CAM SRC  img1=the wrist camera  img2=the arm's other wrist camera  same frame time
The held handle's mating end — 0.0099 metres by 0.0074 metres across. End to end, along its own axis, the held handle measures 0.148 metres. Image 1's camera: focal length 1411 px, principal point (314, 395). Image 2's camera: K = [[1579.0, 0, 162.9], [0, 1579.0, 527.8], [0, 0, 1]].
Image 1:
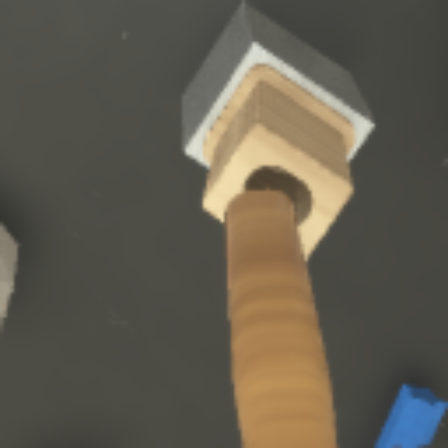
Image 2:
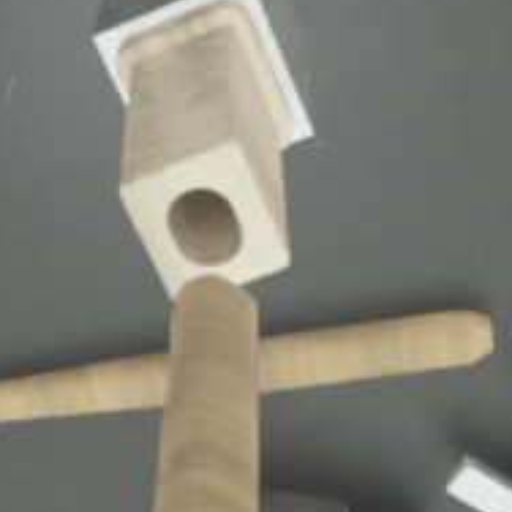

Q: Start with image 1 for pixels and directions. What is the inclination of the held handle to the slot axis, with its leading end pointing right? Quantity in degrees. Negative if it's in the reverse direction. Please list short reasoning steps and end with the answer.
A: Leading end at (258, 207)
50 mm back along its center line: (276, 343)
If it were straight, that would be at (250, 328)
The difference has a component of 26.1 px right
At about 9.14 px/mm, that's 26.1 / 9.14 = 2.9 mm
Its back end leans asin(2.9 / 50) = 3° that way, so its leading end points left
So: -3

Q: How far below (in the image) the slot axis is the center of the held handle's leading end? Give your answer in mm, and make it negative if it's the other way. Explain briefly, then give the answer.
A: Leading end at (258, 207), slot at (277, 197)
Gap along the axis ≈ 10.7 mm
Pushed straight in, it lands at (260, 188)
Its miss has a component of 9.4 px up in the image
Scale that way ≈ 6.61 px/mm
Offset = 9.4 / 6.61 = 1.4 mm
So: -1.4

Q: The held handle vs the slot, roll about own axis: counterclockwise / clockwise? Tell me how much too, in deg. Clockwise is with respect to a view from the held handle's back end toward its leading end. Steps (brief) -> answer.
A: Across its leading end, its midline runs from (238, 208) to (279, 206)
Matched to the slot, that would run from (241, 196) to (276, 218)
So it's rolled about 37° counterclockwise
So: 37 degrees counterclockwise

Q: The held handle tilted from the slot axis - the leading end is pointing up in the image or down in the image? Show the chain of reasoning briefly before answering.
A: Leading end at (258, 207)
50 mm back along its center line: (276, 343)
If it were straight, that would be at (250, 328)
The difference has a component of 15.6 px down in the image
At about 8.65 px/mm, that's 15.6 / 8.65 = 1.8 mm
Its back end leans asin(1.8 / 50) = 2° that way, so its leading end points up in the image
So: up

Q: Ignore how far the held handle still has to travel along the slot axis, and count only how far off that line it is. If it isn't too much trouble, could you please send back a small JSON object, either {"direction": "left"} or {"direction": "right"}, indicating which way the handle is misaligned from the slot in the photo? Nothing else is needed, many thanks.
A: {"direction": "left"}

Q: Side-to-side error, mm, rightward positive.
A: -2.6 mm
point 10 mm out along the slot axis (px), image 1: (277, 215)
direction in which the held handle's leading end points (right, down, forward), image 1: [-0.08, -0.42, 0.91]
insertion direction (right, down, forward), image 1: [-0.02, -0.38, 0.92]
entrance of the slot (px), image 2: (205, 228)
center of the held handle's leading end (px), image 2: (217, 293)
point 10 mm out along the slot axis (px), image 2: (205, 270)
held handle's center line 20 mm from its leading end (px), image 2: (212, 381)
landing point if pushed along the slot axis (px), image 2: (216, 247)

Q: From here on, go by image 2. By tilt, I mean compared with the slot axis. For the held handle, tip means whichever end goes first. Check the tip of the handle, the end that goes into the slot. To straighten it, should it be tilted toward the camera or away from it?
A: Toward the camera

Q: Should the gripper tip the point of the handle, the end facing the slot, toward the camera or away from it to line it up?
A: Toward the camera

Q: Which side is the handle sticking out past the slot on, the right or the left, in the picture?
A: right
